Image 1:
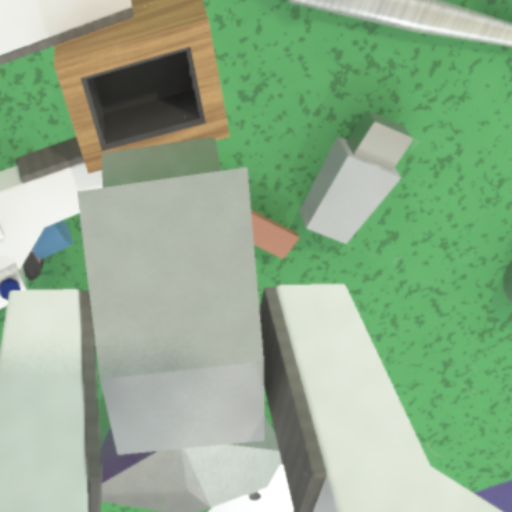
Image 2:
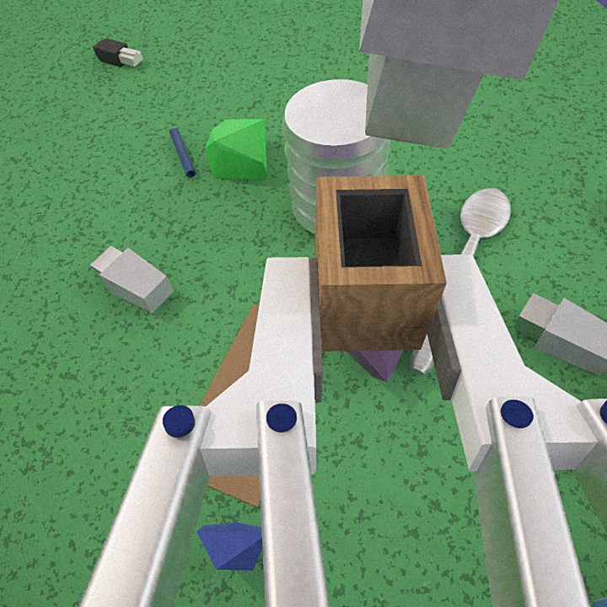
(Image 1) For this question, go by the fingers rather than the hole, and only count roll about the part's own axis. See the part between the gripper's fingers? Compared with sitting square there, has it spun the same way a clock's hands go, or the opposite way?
It has spun the opposite way to a clock's hands, by 10°.
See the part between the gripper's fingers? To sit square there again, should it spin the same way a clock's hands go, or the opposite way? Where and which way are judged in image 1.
It should spin the same way as a clock's hands, by 10°.
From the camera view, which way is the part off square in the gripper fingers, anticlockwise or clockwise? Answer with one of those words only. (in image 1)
anticlockwise
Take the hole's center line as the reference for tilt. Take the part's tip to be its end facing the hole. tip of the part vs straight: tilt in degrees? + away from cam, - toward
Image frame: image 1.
-8°
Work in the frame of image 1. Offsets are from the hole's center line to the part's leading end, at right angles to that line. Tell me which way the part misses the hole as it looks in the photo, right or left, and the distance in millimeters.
Right, 1.1 millimeters
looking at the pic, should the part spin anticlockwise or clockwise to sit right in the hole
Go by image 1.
anticlockwise
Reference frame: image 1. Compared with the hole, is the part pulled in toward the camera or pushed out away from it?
Pushed out
